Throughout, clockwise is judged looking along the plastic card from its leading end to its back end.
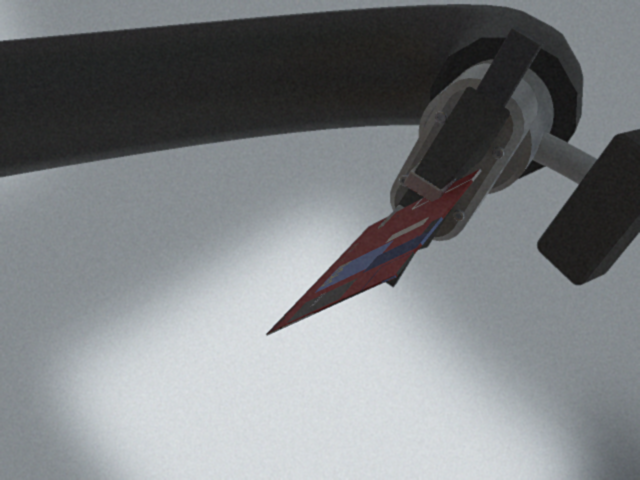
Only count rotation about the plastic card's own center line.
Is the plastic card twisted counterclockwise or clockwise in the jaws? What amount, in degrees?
28 degrees clockwise
